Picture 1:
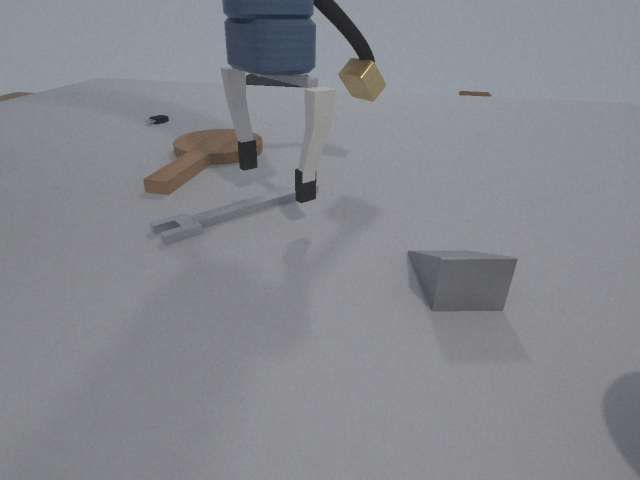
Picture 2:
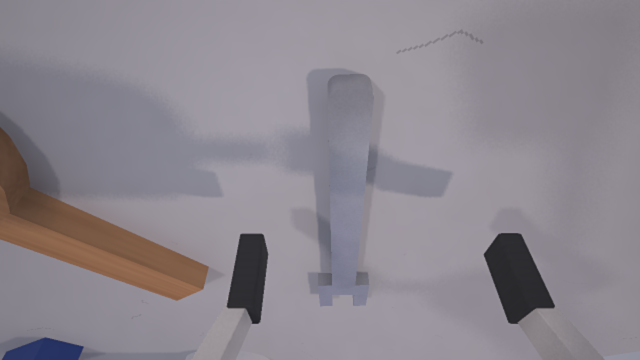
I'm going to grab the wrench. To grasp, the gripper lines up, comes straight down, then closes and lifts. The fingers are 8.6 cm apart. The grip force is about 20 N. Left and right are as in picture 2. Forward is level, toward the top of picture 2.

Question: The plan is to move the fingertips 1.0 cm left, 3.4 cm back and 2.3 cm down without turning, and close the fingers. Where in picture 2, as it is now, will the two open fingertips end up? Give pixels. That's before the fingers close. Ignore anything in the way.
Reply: (260, 238) and (428, 238)

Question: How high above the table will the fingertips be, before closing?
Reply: 0.2 cm

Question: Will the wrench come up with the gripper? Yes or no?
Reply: Yes

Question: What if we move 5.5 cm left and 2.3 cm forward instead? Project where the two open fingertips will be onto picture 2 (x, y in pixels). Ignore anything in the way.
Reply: (91, 207) and (349, 207)

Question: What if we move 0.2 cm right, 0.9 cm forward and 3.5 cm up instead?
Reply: (256, 330) and (547, 330)

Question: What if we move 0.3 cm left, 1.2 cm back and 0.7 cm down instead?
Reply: (263, 244) and (464, 244)

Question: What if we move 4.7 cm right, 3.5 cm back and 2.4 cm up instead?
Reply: (384, 338) and (591, 338)
